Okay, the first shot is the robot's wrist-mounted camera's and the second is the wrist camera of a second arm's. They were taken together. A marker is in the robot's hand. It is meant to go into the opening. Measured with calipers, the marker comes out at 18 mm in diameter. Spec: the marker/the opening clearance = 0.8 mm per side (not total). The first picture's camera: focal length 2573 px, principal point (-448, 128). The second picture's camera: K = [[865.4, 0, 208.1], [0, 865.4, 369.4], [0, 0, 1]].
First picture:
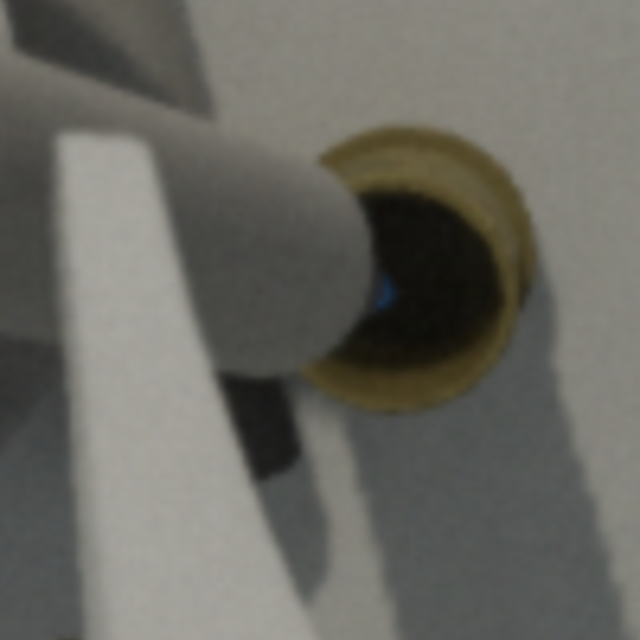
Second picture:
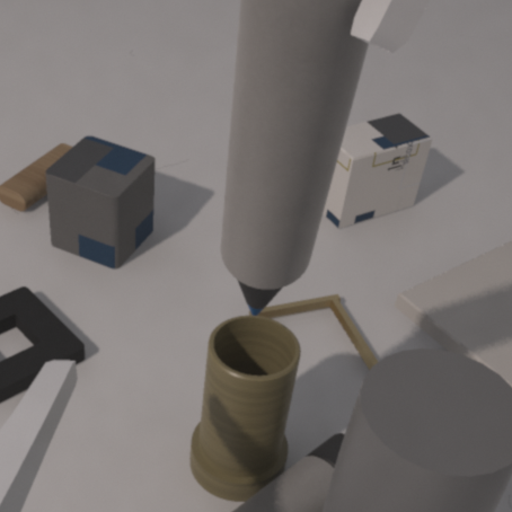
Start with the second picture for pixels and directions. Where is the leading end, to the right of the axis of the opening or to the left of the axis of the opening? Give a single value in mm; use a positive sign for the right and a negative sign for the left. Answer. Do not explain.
-1

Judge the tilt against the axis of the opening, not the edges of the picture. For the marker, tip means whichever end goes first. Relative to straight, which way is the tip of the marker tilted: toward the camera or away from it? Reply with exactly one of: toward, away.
away

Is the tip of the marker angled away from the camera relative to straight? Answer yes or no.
yes

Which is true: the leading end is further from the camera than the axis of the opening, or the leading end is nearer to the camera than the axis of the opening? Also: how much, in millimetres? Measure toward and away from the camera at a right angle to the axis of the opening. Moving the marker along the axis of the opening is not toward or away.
1 mm nearer

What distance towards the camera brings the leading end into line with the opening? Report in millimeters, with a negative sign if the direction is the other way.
-1
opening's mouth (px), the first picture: (390, 295)
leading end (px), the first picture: (382, 294)
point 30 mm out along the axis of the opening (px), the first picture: (375, 340)
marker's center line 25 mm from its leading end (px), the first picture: (272, 265)
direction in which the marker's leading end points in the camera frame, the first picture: [0.60, 0.14, 0.79]
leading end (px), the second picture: (255, 312)
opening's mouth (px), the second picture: (254, 345)
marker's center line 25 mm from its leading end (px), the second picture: (264, 255)
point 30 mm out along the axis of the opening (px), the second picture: (269, 245)
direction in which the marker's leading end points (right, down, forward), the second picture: [-0.03, 0.39, 0.92]
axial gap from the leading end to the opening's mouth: 11 mm
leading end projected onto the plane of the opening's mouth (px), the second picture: (249, 348)
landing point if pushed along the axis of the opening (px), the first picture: (387, 279)
